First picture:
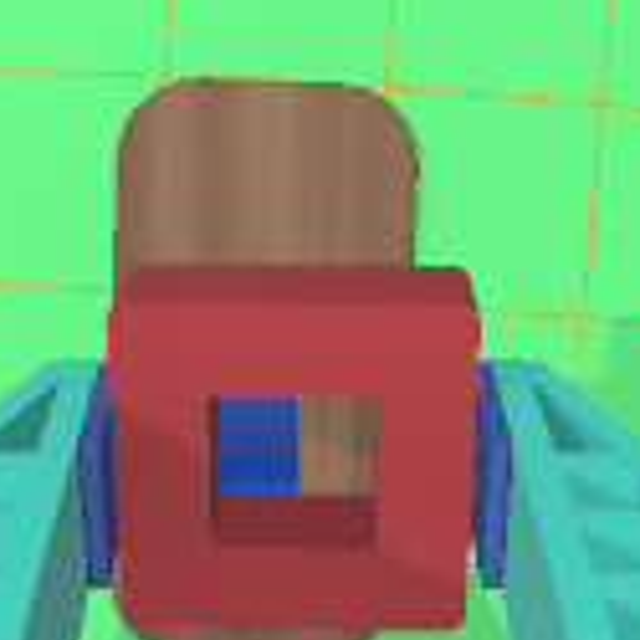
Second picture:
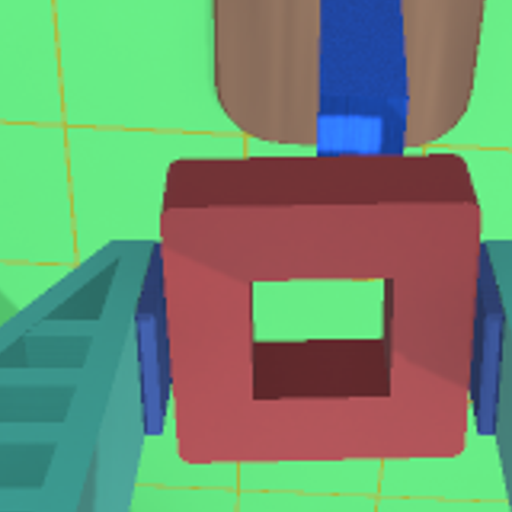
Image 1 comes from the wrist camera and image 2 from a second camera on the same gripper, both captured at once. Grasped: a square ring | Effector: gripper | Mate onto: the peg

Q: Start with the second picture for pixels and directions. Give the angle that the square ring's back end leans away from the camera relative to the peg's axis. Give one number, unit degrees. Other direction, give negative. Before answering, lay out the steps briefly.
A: If it were straight, the square ring would be seen about 40° from end-on
It's seen about 31° from end-on
Its back end leans 40 - 31 = 9° towards the camera, so its leading end points away from the camera
Answer: -9

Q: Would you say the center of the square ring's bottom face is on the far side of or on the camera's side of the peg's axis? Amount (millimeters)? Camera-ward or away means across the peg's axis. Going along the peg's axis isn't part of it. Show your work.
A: The second picture: leading end at (318,284), peg at (361,134)
The first picture: leading end at (297,423), peg at (250,502)
Let g be the gap along the axis, d the offset away from the second picture's camera, and s the offset to the right in the second picture
s ≈ -4.8 mm
In the second picture it looks 16.0 mm out along the axis: 0.55 g + 0.83 d + 0.03 s = 16.0
In the first picture it looks -7.5 mm out along the axis: 0.29 g - 0.95 d + 0.08 s = -7.5
Solving: g = 12.4 mm, d = 11.3 mm
Answer: 11.3 mm to the far side

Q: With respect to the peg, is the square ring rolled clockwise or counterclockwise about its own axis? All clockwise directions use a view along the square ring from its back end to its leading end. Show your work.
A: Across its leading end, its midline runs from (176,287) to (459,281)
Matched to the peg, that would run from (175,282) to (458,287)
So it's rolled about 3° counterclockwise
Answer: Counterclockwise

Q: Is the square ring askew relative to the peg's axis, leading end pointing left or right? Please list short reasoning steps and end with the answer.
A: Leading end at (318,284)
10 mm back along its center line: (321,334)
If it were straight, that would be at (317,347)
The difference has a component of 4.5 px right
At about 9.75 px/mm, that's 4.5 / 9.75 = 0.5 mm
Its back end leans asin(0.5 / 10) = 3° that way, so its leading end points left
Answer: Left
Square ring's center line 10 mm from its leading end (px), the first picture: (293,469)
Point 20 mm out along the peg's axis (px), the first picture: (246,567)
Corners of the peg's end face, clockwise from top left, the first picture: (204,455), (299,458), (295,548), (202,544)
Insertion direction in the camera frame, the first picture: [-0.01, -0.26, 0.97]
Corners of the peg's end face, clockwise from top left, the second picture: (320,94), (408,98), (401,171), (316,168)
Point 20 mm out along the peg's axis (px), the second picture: (364,247)
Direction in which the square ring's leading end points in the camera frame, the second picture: [-0.03, -0.53, 0.84]
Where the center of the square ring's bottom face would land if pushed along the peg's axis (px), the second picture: (319,216)
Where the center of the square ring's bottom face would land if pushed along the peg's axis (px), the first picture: (296,393)
